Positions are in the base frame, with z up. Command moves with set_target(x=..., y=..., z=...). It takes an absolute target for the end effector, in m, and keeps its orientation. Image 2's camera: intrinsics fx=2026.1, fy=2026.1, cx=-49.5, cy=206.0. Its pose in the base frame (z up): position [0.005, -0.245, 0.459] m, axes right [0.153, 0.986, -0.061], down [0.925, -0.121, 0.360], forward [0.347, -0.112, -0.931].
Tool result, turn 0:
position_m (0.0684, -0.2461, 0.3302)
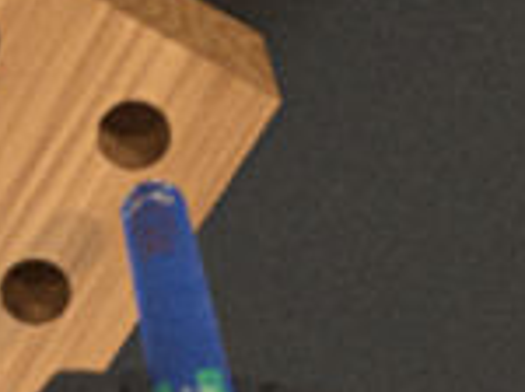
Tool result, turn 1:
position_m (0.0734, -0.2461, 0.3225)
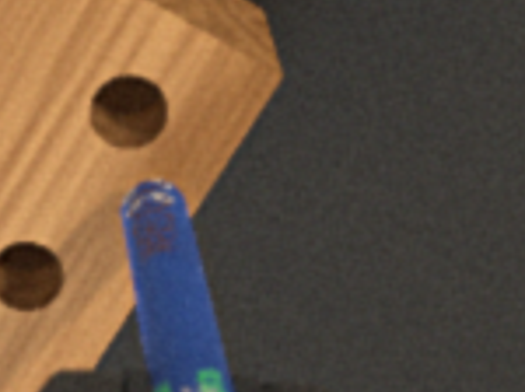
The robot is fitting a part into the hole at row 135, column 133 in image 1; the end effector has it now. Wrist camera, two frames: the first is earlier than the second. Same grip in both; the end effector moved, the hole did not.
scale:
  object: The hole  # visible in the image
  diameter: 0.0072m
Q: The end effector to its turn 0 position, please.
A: set_target(x=0.0684, y=-0.2461, z=0.3302)
